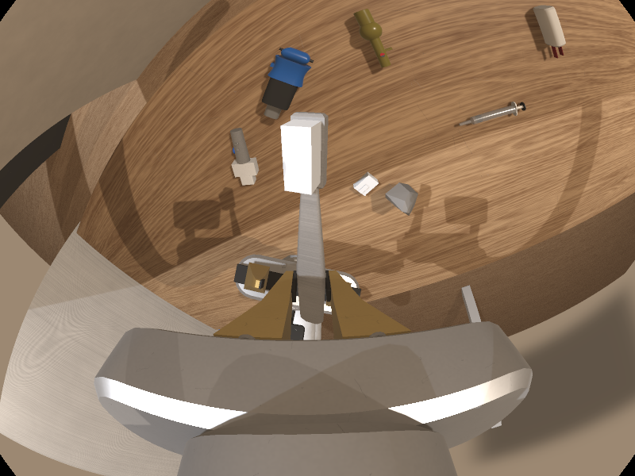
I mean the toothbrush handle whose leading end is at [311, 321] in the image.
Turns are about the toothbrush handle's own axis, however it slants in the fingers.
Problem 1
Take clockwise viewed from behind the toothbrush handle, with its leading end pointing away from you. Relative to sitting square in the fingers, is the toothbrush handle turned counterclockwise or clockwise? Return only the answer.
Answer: Clockwise

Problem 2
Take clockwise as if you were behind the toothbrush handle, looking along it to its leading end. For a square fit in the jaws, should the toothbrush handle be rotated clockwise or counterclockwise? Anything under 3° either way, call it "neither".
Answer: Counterclockwise

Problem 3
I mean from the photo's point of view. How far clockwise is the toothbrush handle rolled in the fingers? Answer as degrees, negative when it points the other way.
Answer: 19.7

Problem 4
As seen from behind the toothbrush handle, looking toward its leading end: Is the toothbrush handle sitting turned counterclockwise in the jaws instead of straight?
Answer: No
